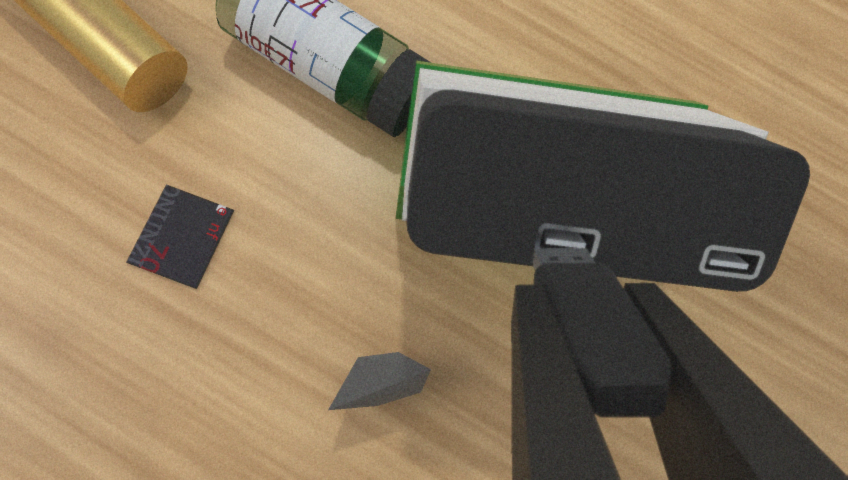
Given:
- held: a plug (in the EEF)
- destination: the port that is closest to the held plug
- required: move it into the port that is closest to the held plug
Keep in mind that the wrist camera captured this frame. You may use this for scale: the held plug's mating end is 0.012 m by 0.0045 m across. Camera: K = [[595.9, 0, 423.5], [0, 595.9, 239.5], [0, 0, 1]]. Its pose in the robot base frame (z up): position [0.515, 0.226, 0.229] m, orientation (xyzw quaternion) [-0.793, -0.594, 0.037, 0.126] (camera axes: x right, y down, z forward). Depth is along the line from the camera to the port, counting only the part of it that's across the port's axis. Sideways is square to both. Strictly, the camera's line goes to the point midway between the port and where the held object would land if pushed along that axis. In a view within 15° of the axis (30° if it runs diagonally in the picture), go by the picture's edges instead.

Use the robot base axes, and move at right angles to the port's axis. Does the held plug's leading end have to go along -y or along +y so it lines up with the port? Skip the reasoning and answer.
+y

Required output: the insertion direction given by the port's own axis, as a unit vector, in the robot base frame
[-0.54, 0.23, -0.81]

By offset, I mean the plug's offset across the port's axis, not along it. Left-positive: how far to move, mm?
-3.4 mm

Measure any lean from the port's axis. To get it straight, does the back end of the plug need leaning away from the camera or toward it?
Toward the camera

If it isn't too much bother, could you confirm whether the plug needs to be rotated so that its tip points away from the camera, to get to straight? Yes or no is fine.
Yes

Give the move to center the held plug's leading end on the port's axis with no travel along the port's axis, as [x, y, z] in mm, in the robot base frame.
[-0.1, 3.3, 1.0]

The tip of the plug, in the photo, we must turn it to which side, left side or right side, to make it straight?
left

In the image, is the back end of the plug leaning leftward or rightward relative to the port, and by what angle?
Leftward, 2°

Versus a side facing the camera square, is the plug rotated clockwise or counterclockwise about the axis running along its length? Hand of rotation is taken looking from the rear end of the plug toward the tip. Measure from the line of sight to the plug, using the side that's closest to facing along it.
clockwise

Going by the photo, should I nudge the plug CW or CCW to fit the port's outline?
Nudge it 8° CW.

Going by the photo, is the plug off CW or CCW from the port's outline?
It's off 8° CCW.
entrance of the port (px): (567, 241)
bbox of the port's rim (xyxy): [539, 227, 596, 254]
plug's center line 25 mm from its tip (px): (586, 312)
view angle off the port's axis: 26°
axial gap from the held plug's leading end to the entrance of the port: 6.3 mm
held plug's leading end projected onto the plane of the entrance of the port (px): (553, 246)
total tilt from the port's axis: 2°
